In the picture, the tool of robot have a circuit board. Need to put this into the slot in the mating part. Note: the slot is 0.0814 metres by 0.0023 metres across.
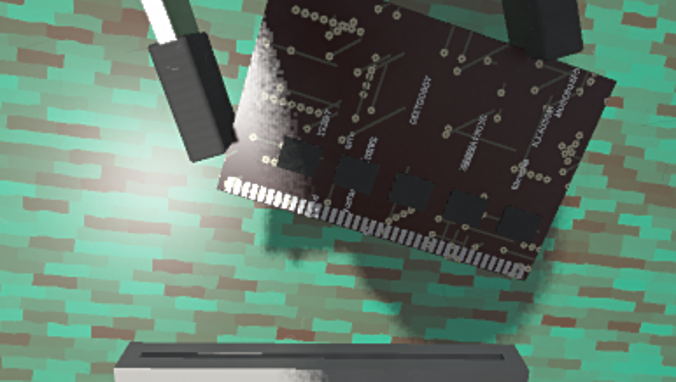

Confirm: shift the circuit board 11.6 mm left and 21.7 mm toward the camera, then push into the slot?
No. Swing the circuit board's tail end 17° left, pivoting on its leading end. Then make that move, and guide it straight in.

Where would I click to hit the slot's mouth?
(322, 355)

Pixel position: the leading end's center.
(374, 235)

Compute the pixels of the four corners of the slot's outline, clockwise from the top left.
(147, 351), (496, 354), (499, 359), (144, 357)

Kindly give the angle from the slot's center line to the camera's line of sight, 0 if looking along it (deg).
57°

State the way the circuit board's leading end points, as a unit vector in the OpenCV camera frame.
[-0.30, 0.91, 0.28]

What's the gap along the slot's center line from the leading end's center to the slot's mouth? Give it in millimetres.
20.8 mm

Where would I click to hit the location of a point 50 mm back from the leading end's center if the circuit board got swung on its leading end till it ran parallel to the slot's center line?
(383, 24)

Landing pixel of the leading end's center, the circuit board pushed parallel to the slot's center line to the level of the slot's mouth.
(372, 310)
